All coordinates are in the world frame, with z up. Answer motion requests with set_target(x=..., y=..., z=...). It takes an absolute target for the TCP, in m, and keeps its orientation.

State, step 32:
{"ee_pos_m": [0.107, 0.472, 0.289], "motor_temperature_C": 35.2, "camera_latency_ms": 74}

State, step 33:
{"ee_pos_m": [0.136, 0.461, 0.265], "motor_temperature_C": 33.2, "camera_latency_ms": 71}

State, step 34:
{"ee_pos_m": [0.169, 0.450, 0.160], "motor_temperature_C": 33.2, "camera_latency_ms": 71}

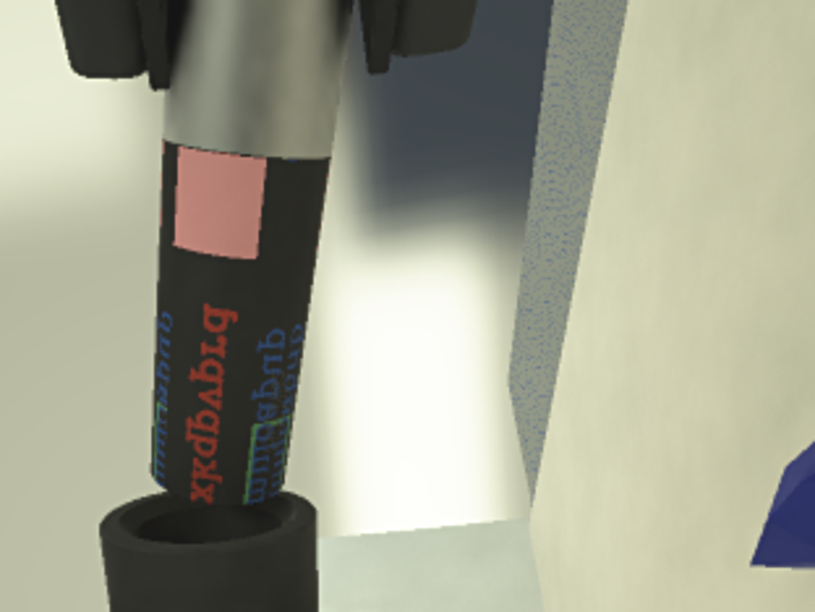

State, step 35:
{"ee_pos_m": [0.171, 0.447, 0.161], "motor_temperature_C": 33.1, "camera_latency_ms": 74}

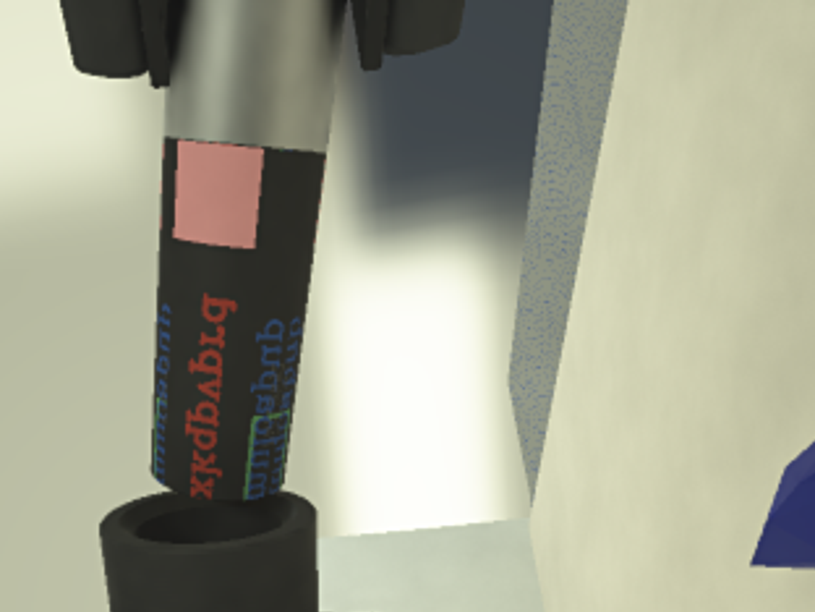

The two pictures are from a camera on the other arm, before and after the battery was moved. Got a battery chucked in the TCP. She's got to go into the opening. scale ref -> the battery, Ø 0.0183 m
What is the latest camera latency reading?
74 ms

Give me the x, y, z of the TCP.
[0.171, 0.447, 0.161]

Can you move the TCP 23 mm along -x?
set_target(x=0.148, y=0.447, z=0.161)
